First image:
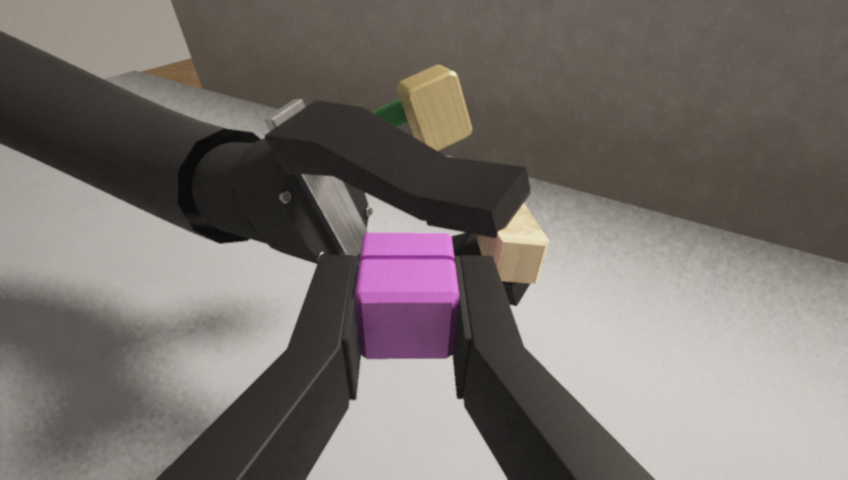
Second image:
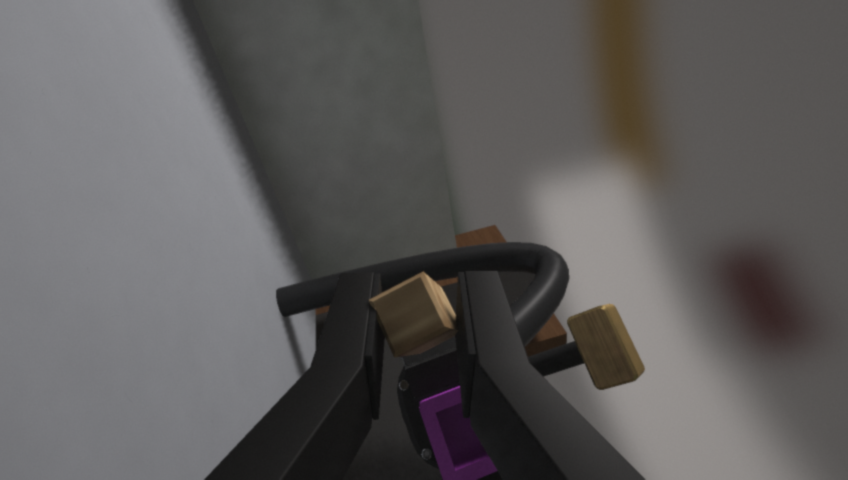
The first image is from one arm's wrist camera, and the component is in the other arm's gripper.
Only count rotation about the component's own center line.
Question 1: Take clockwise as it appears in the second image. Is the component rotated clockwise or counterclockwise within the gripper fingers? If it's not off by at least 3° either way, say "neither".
Counterclockwise

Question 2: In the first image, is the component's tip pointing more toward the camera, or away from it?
Toward

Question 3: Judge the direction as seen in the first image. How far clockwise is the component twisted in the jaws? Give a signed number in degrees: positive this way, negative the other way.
25

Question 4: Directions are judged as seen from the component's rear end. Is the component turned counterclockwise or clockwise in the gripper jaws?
Counterclockwise
